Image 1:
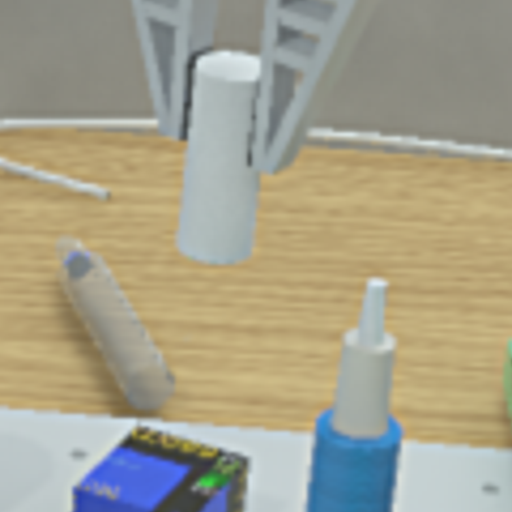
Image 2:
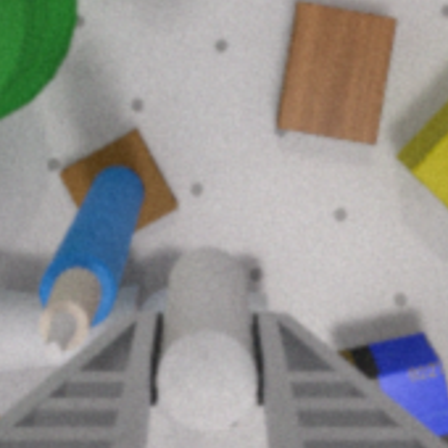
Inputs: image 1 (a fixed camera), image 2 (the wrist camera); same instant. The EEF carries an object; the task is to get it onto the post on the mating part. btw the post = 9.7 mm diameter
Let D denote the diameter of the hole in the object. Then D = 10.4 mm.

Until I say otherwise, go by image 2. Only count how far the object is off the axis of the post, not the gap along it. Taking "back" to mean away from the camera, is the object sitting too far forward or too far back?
too far forward

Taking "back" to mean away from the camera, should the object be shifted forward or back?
back

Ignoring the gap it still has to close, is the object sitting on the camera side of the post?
Yes

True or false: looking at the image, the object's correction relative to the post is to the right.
False
